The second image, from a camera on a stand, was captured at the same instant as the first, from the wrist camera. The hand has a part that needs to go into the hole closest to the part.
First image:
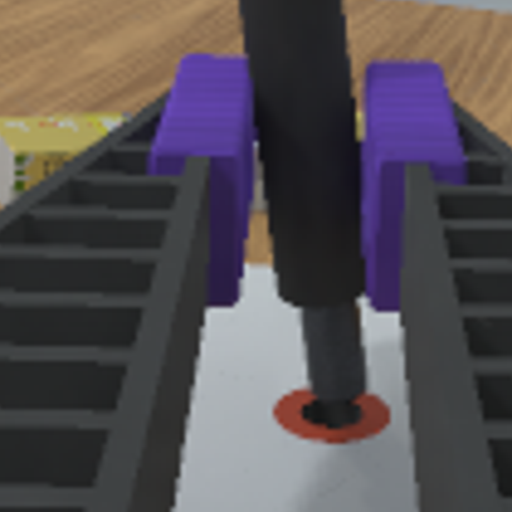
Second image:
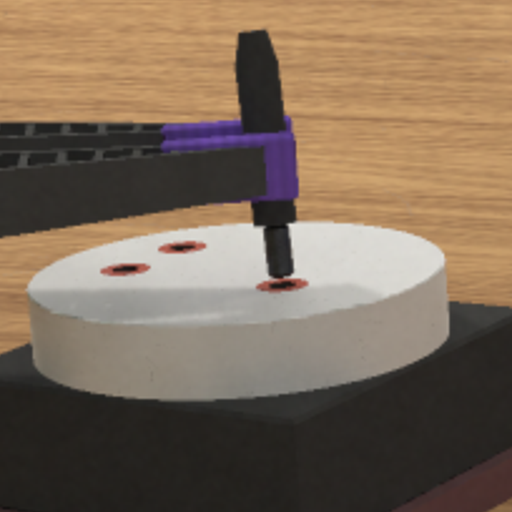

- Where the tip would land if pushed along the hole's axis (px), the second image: (282, 286)
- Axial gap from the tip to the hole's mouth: 1.9 mm
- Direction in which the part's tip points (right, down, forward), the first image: [0.11, 0.97, 0.23]
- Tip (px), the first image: (340, 394)
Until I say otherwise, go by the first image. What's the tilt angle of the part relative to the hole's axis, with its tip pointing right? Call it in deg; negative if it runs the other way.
8
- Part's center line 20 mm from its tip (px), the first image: (314, 192)
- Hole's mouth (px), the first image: (332, 413)
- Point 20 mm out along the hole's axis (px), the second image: (274, 190)
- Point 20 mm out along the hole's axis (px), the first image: (340, 207)
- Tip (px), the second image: (281, 277)
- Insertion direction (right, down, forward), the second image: [0.09, 0.98, 0.20]
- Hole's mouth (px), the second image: (282, 285)
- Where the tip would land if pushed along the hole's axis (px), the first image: (339, 413)
